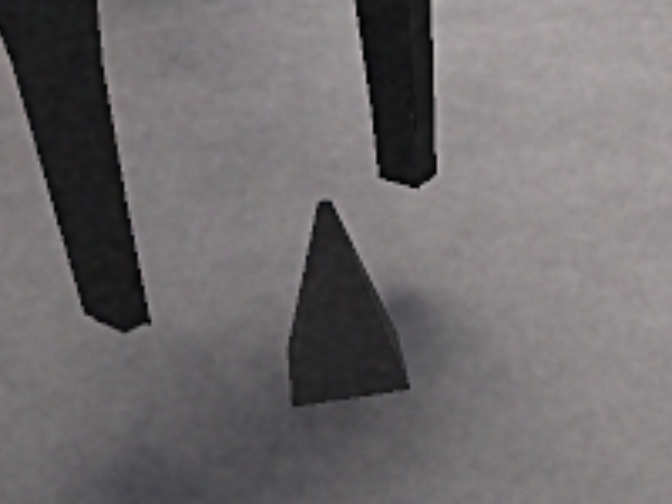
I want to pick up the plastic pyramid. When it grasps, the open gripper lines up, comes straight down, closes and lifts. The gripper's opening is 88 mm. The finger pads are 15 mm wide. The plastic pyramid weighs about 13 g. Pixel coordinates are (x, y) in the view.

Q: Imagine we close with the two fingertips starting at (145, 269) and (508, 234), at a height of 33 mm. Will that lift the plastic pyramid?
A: Yes.
